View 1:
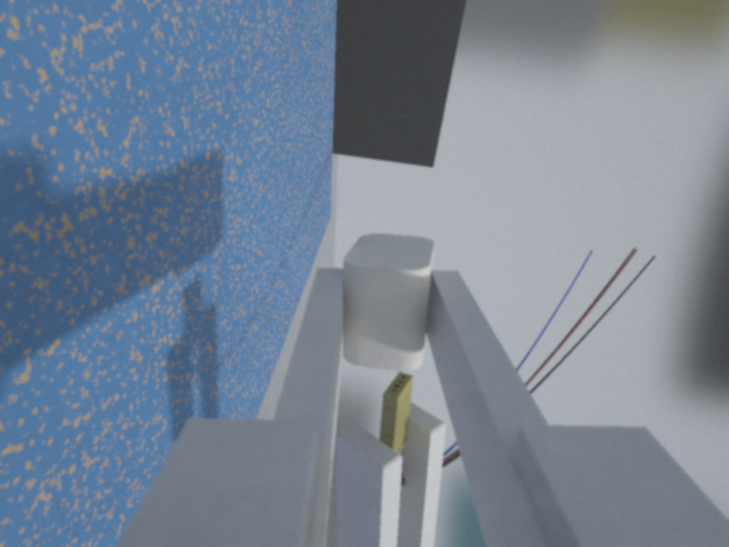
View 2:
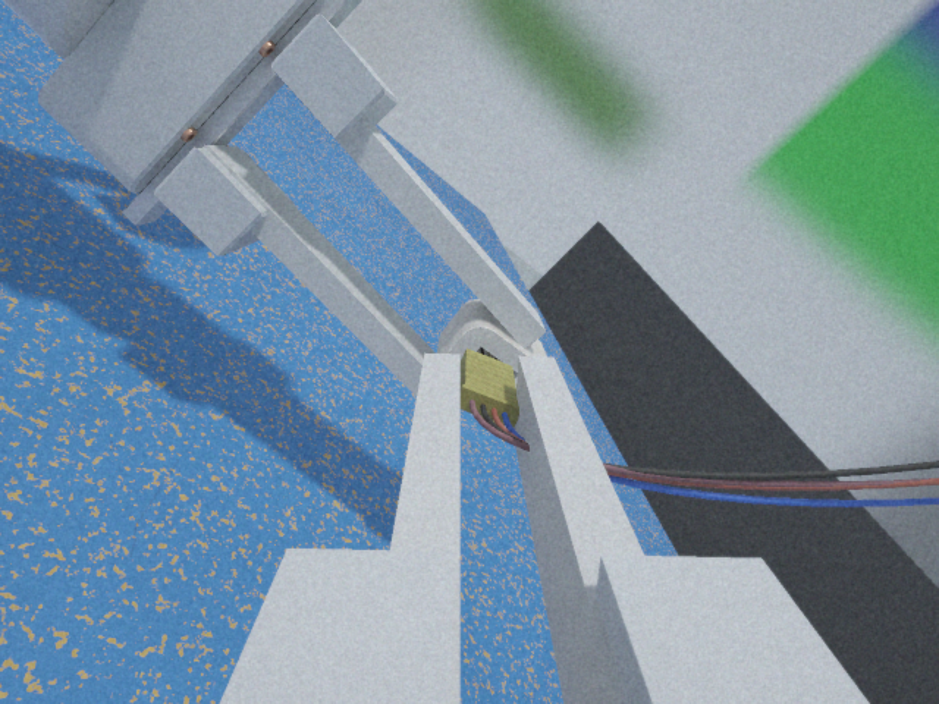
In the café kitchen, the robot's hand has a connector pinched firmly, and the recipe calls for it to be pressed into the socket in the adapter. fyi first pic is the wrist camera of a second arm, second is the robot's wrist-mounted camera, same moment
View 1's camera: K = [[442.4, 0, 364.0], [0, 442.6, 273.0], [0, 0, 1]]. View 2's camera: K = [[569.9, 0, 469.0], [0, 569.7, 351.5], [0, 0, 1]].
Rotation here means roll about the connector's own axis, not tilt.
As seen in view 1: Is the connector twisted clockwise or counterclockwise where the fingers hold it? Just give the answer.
counterclockwise
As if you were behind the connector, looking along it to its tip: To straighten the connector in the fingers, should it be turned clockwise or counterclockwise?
counterclockwise
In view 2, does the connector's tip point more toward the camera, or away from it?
away
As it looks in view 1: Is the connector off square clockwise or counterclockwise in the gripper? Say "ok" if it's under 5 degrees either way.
counterclockwise
